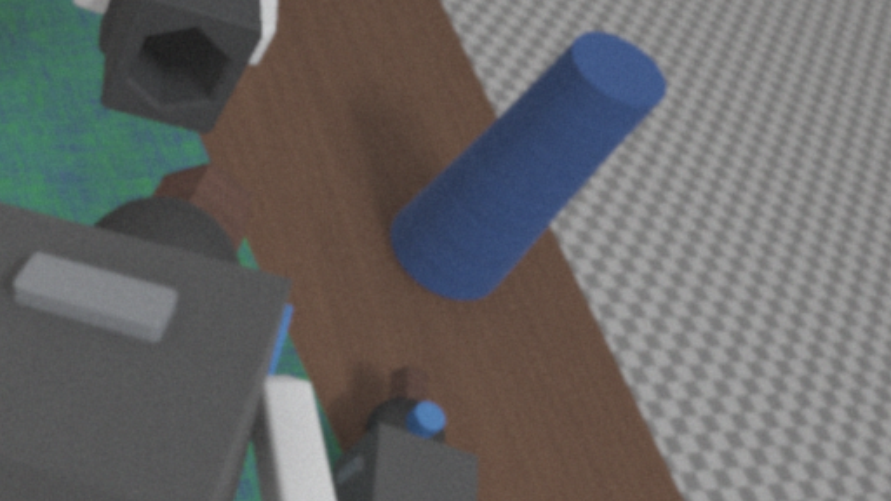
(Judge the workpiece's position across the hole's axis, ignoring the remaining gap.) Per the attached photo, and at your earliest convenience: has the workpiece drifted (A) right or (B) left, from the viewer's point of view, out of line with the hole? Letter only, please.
A
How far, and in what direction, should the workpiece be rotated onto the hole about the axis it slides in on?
16.3 degrees clockwise
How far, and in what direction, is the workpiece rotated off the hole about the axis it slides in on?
16.3 degrees counterclockwise
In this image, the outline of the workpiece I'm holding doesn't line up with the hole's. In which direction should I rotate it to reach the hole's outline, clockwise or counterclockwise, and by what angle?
Clockwise, 16.3°.
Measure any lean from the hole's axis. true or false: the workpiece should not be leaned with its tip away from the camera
true
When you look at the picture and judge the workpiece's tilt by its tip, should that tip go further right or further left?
The tip should go further left.
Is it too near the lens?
No
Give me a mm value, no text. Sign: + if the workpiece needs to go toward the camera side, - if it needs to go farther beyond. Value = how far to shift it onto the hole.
0.6
